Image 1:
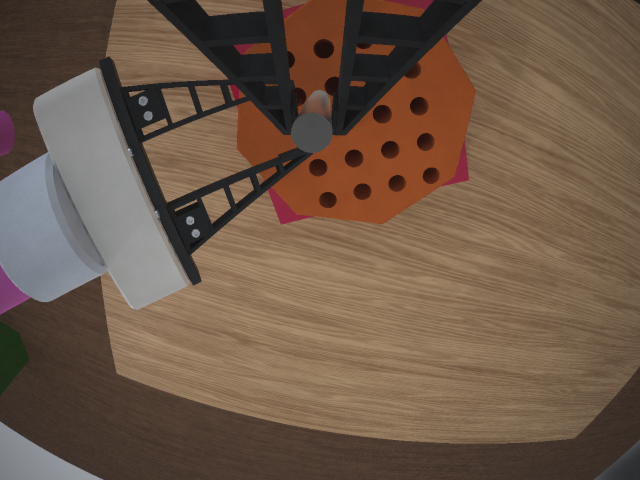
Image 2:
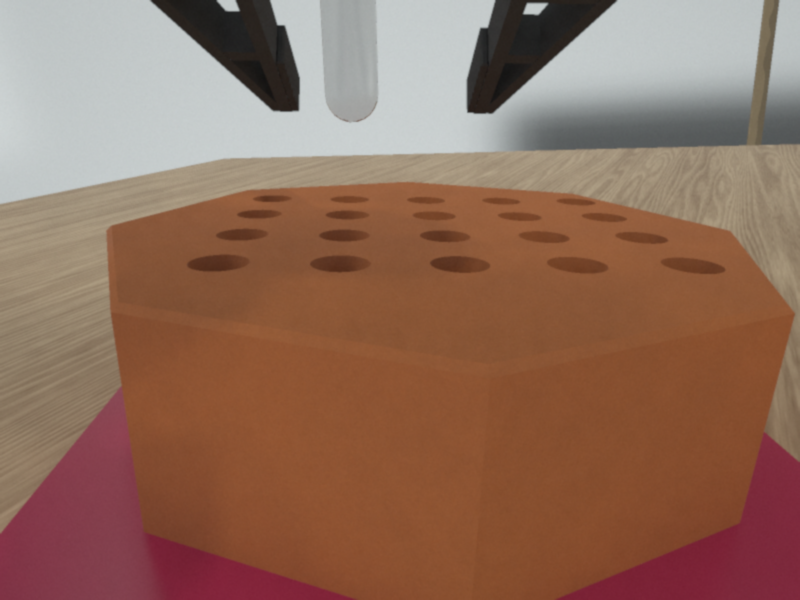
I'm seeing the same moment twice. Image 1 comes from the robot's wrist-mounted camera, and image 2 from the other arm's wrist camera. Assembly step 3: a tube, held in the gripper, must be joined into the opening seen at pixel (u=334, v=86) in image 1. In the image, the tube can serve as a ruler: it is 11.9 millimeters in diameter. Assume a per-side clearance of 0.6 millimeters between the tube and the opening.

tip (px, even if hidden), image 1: (319, 99)
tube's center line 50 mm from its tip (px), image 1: (317, 110)
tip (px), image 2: (352, 121)
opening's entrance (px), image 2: (344, 235)
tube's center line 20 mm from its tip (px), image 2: (348, 24)
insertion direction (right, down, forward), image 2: [-0.02, 0.94, 0.34]
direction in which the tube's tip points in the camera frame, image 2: [0.02, 0.94, 0.33]
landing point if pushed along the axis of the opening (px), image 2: (353, 245)
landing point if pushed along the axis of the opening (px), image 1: (320, 93)

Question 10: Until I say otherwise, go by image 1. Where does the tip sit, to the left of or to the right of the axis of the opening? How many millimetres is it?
left, 9.3 mm

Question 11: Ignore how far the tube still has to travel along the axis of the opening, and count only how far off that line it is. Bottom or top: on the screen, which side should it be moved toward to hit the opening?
top

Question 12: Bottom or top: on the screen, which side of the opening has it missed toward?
bottom

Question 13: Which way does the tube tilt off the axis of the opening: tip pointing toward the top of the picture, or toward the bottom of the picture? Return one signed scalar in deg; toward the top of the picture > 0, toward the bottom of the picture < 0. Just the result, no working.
-2

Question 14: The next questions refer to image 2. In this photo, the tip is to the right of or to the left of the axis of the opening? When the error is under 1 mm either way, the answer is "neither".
right

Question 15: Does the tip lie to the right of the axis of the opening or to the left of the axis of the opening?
right

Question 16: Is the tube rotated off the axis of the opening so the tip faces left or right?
right

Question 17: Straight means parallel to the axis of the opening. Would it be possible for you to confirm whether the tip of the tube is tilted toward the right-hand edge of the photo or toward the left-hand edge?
It is tilted toward the right-hand edge.
